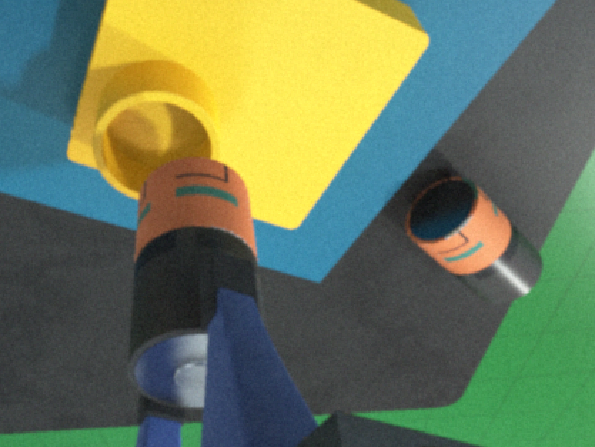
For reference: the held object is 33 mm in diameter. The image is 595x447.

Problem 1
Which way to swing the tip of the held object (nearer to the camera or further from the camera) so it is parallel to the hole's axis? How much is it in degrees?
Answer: 0°
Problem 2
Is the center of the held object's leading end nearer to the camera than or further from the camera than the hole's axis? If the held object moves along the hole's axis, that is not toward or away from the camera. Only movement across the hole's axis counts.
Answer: further
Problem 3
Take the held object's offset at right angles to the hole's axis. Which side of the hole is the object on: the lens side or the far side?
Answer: the far side
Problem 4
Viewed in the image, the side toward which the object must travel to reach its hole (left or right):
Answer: Left
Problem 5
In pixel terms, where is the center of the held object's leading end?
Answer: (193, 203)
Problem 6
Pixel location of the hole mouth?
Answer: (157, 152)
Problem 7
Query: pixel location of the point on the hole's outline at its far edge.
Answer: (158, 196)
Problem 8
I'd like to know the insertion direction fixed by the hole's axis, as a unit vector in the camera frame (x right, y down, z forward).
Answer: [-0.02, -0.77, 0.63]
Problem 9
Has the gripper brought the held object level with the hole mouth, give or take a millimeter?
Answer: no
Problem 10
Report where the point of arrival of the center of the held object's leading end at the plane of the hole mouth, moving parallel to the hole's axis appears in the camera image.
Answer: (192, 167)
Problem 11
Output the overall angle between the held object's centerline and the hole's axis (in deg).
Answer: 0°
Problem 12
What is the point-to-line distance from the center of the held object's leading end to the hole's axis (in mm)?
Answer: 12.5 mm
